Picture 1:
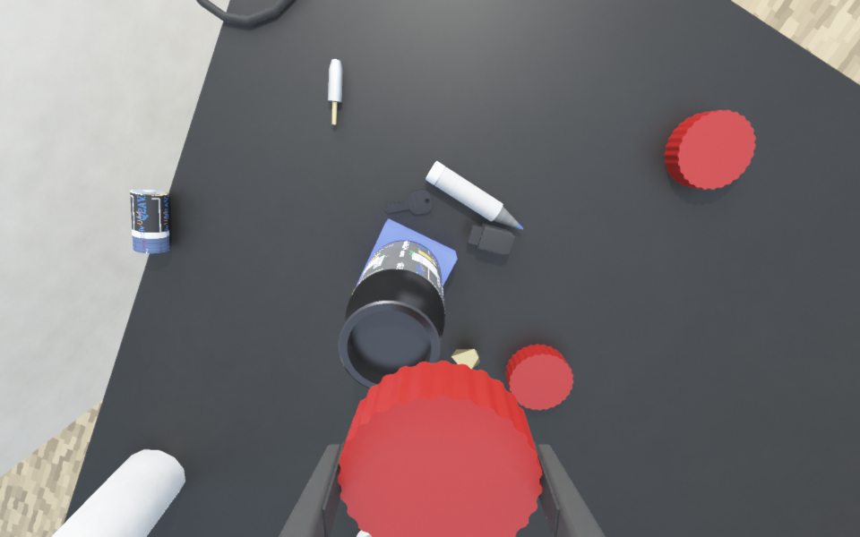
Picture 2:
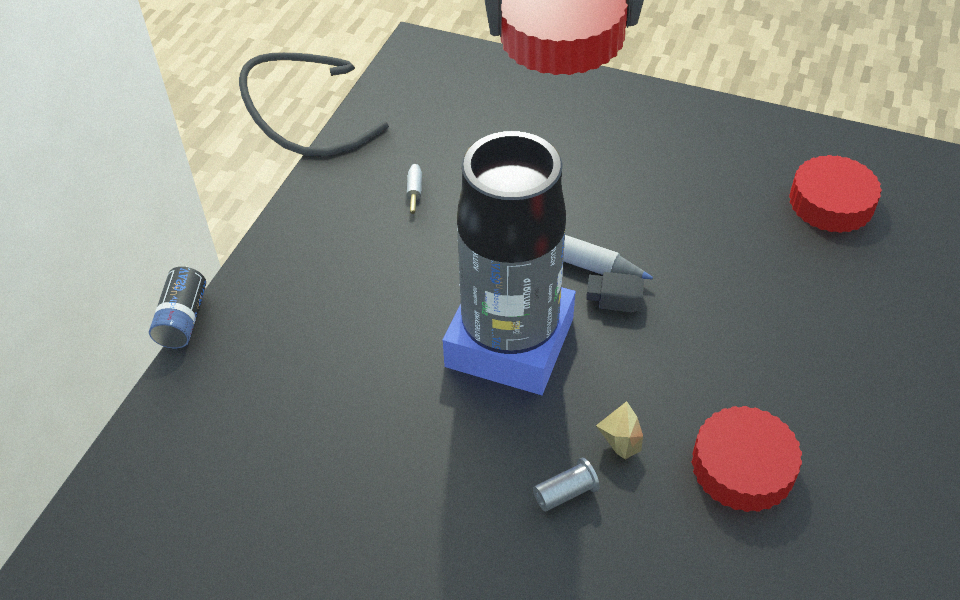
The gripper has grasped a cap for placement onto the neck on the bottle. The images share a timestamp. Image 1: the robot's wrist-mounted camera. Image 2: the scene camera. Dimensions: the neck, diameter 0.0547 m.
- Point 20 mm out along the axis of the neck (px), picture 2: x=512, y=134

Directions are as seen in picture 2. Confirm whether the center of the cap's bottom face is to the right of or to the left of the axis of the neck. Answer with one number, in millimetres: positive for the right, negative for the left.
23.8

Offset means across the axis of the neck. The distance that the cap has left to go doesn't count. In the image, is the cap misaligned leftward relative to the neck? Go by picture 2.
No
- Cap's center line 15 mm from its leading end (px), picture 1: x=439, y=474
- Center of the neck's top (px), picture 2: x=512, y=163
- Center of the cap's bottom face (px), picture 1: x=439, y=439
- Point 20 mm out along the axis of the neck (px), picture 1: x=385, y=369

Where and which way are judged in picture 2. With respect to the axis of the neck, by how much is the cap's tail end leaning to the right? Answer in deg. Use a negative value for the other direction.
-2

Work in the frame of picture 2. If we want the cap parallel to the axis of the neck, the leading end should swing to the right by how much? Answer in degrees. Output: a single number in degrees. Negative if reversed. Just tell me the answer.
-2
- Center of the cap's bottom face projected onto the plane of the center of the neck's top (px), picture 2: x=556, y=152

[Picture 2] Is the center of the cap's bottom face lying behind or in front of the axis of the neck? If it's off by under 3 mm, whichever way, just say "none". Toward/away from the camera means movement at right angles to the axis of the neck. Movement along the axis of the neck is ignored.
Behind
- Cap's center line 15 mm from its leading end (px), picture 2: x=562, y=10
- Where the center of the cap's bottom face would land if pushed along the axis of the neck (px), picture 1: x=436, y=339
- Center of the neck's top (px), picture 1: x=389, y=349
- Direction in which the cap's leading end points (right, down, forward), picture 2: [0.05, 0.64, 0.77]
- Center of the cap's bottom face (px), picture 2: x=562, y=36

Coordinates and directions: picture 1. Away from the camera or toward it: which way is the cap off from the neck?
toward

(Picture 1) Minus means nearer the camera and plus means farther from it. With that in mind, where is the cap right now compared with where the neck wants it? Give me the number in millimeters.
-8.0 mm
